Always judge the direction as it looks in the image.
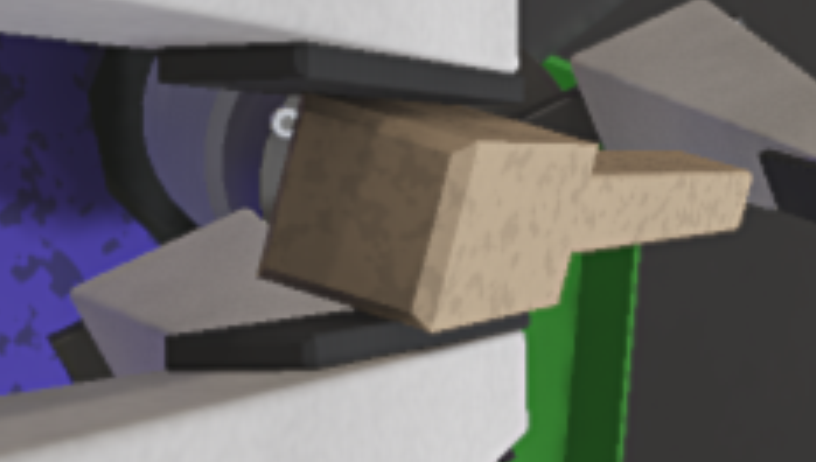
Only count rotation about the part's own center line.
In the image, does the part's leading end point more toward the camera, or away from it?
Away
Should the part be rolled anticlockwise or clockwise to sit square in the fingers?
Anticlockwise
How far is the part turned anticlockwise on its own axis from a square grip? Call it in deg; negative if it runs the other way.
-17
